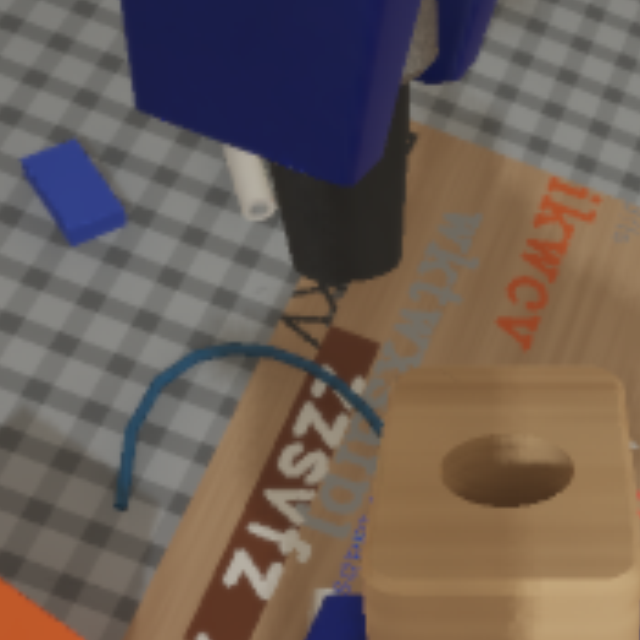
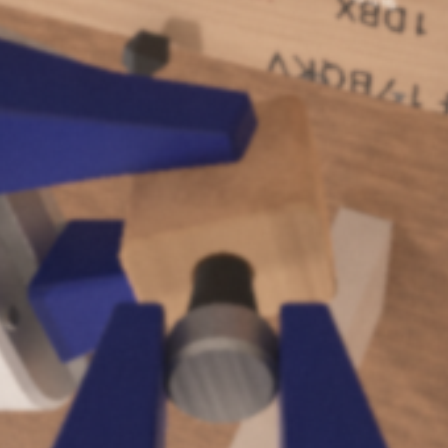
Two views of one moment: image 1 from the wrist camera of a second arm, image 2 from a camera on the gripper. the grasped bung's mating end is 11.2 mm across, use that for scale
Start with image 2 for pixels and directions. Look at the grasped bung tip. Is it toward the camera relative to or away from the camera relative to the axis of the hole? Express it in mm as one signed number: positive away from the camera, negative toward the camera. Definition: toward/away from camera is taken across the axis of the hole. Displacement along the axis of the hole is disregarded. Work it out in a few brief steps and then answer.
Image 2: tip at x=223, y=279, hole at x=223, y=278
Image 1: tip at x=347, y=258, hole at x=506, y=469
Let g be the gap along the axis, d the offset away from image 2's camera, and s the offset to the right in image 2
s ≈ 0.0 mm
In image 2 it looks 0.1 mm out along the axis: 0.61 g + 0.8 d = 0.1
In image 1 it looks 16.6 mm out along the axis: 0.84 g - 0.16 d + 0.52 s = 16.6
Solving: g = 17.3 mm, d = -13.0 mm
=> -13.0

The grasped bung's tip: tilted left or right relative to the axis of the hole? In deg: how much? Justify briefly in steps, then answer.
Tip at x=223, y=279
20 mm back along its center line: x=222, y=369
If it were straight, that would be at x=222, y=369
The difference has a component of 0.0 px left
At about 7.41 px/mm, that's 0.0 / 7.41 = 0.0 mm
Its rear end leans asin(0.0 / 20) = 0° that way
=> 0°
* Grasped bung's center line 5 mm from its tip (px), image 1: x=341, y=197
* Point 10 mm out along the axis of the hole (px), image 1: x=505, y=363
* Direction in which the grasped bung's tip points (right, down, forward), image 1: [0.00, 0.79, 0.61]
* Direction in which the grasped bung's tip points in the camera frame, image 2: [-0.02, -0.63, 0.78]
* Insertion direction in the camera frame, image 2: [-0.02, -0.63, 0.78]
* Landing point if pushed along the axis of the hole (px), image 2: x=224, y=216
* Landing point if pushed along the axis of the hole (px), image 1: x=363, y=446
